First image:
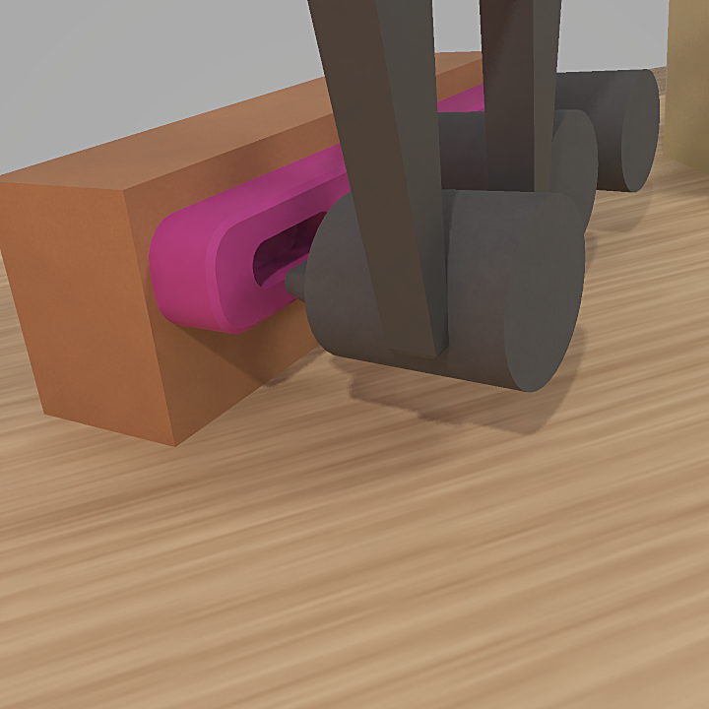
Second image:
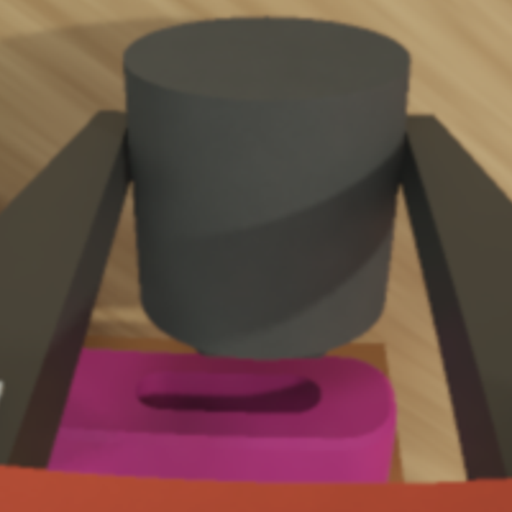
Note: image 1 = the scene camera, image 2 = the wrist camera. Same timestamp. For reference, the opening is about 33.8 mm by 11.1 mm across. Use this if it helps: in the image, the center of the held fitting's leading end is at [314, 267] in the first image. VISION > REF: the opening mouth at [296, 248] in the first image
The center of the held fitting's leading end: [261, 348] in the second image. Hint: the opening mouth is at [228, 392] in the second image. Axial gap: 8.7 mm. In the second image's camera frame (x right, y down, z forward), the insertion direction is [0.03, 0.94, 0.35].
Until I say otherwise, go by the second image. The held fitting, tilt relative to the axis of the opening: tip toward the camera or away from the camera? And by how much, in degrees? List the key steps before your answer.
If it were straight, the held fitting would be seen about 53° from end-on
It's seen about 53° from end-on
Its back end leans 53 - 53 = 0°
So: 0°
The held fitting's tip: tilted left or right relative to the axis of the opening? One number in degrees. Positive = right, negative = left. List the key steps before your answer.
Tip at [261, 348]
50 mm back along its center line: [266, 85]
If it were straight, that would be at [266, 85]
The difference has a component of 0.0 px right
At about 6.49 px/mm, that's 0.0 / 6.49 = 0.0 mm
Its back end leans asin(0.0 / 50) = 0° that way
So: 0
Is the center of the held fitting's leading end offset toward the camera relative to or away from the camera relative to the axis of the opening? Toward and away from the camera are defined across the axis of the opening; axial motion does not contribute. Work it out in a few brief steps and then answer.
The second image: tip at [261, 348], opening at [228, 392]
The first image: tip at [314, 267], opening at [296, 248]
Let g be the gap along the axis, d the offset away from the second image's camera, and s the offset to the right in the second image
s ≈ 5.8 mm
In the second image it looks 7.8 mm out along the axis: 0.77 g + 0.64 d - 0.01 s = 7.8
In the first image it looks 3.9 mm across the axis (down is positive): 0.92 d + 0.38 s = 3.9
Solving: g = 8.7 mm, d = 1.8 mm
So: Away
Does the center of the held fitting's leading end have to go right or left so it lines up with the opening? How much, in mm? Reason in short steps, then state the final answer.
Tip at [261, 348], opening at [228, 392]
Gap along the axis ≈ 8.7 mm
Pushed straight in, it lands at [260, 386]
Its miss has a component of 31.9 px right
Scale that way ≈ 5.52 px/mm
Offset = 31.9 / 5.52 = 5.8 mm
So: Left, 5.8 mm
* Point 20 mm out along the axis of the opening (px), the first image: [369, 255]
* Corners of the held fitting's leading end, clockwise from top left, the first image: [283, 272], [340, 240], [342, 262], [286, 296]
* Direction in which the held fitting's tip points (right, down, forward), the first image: [-0.85, -0.14, 0.51]
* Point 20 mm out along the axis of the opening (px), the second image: [228, 302]
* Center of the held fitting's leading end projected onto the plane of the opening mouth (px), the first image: [283, 264]
